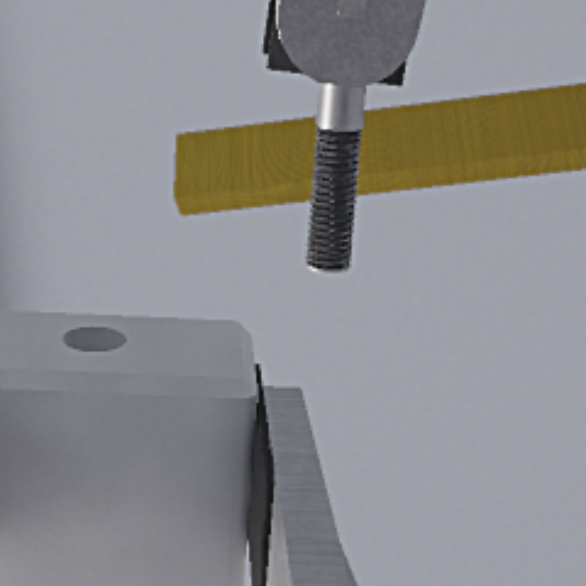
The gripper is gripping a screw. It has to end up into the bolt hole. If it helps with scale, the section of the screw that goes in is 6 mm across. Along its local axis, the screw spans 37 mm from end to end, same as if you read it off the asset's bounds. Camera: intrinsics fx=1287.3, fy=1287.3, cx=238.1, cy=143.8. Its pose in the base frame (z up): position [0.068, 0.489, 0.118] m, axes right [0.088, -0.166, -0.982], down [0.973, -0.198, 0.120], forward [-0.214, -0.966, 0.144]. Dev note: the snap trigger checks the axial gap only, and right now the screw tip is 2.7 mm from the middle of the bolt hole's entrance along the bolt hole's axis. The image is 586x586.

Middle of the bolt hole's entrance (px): [94, 339]
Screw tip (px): [327, 266]
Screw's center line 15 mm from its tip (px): [337, 153]
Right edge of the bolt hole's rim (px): [126, 340]
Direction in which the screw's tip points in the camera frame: [-0.06, 0.97, 0.25]
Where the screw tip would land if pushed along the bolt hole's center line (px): [326, 286]
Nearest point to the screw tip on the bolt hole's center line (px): [95, 316]
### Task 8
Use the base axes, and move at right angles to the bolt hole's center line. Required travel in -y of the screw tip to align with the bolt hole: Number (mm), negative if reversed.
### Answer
-24
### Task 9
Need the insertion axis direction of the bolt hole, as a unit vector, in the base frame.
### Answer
[0.88, -0.42, 0.21]
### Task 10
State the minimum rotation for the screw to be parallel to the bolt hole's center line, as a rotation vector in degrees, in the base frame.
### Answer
[0, 0, 0]
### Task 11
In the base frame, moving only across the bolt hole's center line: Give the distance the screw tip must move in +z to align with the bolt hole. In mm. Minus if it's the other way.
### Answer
+25
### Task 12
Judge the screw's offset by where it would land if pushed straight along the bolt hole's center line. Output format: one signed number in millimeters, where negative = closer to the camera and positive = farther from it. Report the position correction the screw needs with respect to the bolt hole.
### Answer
-22
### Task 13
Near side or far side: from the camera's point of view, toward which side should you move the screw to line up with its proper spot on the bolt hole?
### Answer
Near side
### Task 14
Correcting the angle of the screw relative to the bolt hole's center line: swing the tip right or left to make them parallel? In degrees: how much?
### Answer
0.0 degrees
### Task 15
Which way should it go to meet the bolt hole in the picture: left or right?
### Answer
Left
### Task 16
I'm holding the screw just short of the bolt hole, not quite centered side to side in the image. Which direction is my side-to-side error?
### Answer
Rightward.
